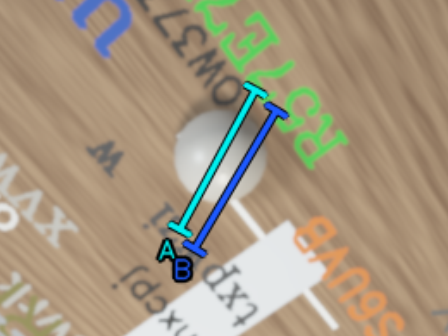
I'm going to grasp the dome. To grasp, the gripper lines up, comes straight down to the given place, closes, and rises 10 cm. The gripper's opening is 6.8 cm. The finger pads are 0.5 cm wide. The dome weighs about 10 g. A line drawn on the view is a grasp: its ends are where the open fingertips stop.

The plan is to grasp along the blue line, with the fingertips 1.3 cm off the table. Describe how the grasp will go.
It slips out of the fingers as they lift.
